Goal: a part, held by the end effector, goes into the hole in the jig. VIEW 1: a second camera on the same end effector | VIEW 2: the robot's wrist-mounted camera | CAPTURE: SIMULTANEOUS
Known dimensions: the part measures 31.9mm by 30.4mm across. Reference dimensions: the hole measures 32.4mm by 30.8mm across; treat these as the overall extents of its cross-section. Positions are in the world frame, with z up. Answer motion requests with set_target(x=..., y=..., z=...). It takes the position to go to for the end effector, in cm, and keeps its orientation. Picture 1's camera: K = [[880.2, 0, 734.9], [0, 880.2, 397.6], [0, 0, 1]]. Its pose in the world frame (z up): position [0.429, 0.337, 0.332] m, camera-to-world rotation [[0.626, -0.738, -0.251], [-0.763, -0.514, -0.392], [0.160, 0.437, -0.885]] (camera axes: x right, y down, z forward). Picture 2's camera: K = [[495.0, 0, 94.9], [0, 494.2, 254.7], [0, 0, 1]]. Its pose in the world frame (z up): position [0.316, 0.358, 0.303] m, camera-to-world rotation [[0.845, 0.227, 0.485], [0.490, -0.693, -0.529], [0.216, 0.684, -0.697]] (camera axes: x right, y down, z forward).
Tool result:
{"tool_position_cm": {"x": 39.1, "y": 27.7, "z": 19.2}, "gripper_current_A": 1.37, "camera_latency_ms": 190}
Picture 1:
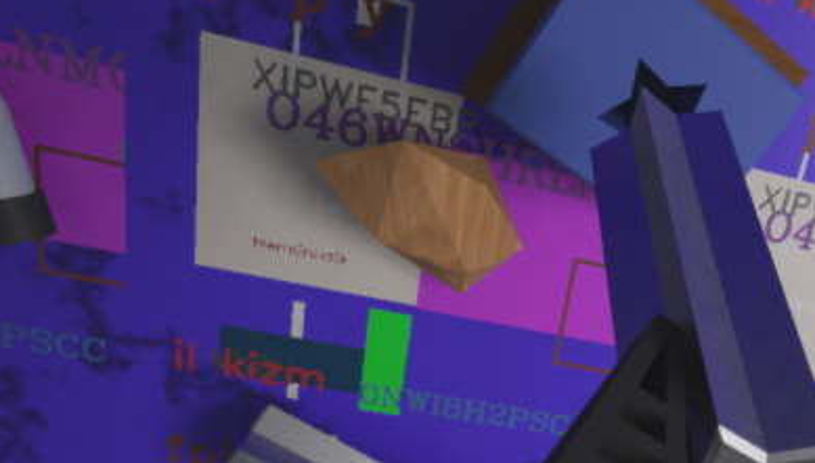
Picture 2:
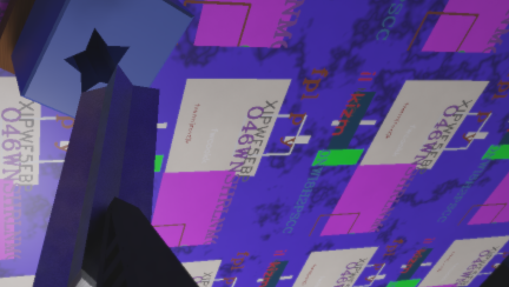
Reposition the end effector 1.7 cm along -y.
set_target(x=39.1, y=26.0, z=19.2)
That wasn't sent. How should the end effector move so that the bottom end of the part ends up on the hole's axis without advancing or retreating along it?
set_target(x=39.2, y=27.5, z=19.2)
